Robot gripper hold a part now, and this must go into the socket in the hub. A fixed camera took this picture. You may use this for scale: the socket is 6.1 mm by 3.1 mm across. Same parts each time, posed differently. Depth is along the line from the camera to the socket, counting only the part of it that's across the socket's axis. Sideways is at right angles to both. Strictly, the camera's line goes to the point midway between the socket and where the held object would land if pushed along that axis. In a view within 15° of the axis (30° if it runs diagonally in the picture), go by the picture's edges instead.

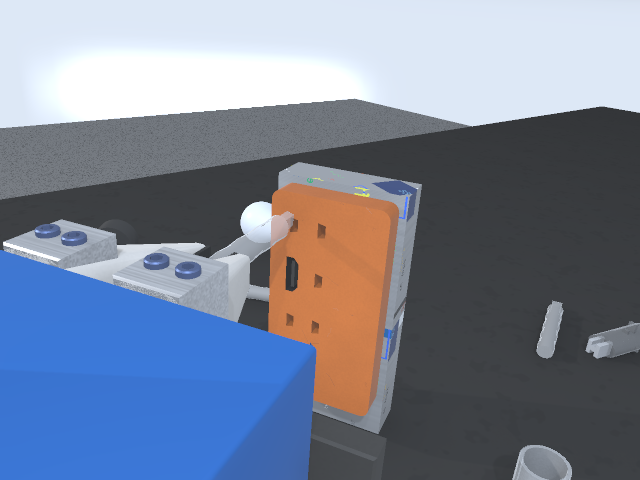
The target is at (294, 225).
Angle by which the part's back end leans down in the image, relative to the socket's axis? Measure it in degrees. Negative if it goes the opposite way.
0
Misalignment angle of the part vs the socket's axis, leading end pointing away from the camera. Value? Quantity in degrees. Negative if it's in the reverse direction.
0
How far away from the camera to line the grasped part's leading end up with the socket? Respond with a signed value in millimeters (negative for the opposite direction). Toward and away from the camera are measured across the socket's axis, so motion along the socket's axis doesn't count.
+3
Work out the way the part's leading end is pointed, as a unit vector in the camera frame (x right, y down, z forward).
[0.40, -0.34, 0.85]

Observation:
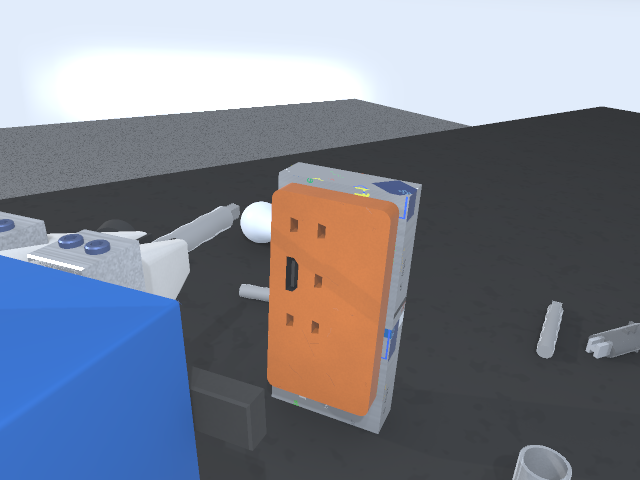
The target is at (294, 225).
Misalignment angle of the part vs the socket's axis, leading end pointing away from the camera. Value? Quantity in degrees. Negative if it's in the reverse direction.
+2
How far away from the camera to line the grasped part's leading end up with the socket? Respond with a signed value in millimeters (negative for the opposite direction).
-17
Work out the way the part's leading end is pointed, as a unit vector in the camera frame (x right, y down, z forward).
[0.38, -0.33, 0.86]

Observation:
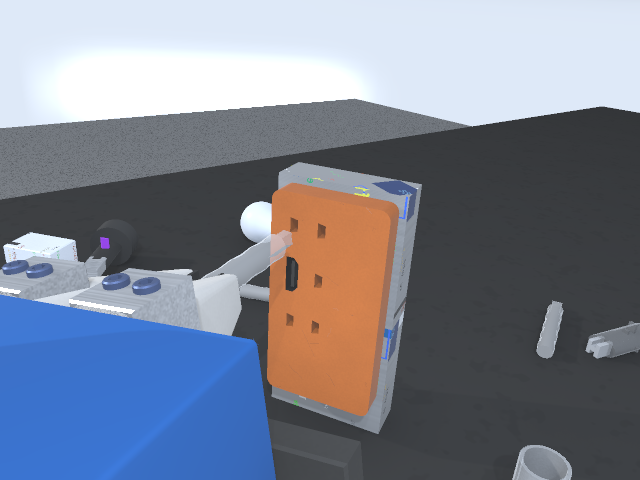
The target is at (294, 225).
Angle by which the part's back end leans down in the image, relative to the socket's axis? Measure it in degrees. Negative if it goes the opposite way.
-2
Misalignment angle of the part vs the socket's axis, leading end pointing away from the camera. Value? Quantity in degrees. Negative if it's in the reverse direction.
-1
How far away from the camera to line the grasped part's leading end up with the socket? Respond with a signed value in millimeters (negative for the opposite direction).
+3
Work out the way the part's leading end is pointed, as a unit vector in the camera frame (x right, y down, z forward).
[0.44, -0.33, 0.84]

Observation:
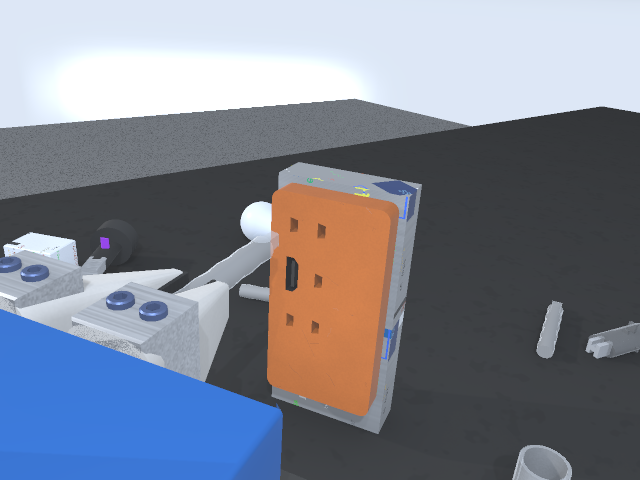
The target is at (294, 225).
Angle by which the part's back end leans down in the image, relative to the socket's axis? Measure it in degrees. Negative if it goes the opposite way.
0
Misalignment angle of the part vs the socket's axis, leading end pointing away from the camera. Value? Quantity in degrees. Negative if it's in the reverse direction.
0
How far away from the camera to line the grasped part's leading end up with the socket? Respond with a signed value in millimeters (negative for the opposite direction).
0
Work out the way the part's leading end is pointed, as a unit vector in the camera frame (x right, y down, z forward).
[0.40, -0.34, 0.85]

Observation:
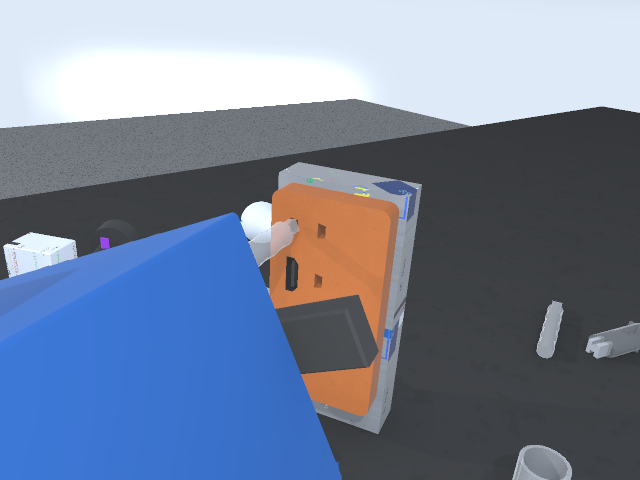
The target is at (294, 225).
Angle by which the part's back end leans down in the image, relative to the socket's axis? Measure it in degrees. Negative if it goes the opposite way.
0
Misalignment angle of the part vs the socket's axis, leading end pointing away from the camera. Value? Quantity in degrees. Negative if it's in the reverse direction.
0
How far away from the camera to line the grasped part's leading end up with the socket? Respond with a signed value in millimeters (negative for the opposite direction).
+1
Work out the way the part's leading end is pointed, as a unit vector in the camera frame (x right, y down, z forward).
[0.41, -0.34, 0.85]
